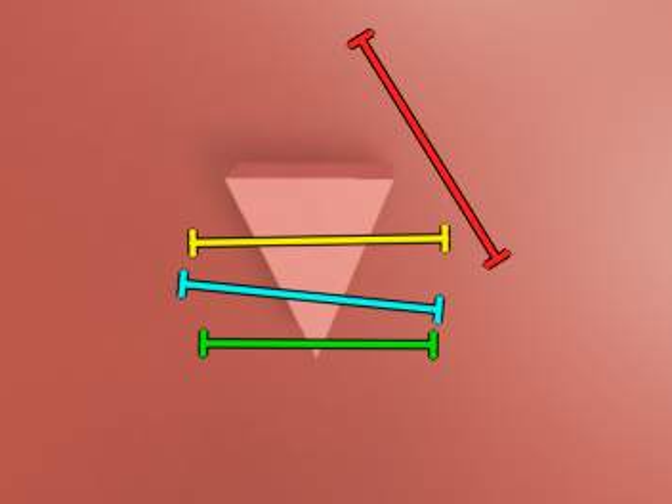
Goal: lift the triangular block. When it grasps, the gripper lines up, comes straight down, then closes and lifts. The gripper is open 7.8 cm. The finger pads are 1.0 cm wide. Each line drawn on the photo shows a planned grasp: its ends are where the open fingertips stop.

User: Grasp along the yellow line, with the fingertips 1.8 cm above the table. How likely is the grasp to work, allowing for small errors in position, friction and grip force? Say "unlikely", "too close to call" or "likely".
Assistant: likely
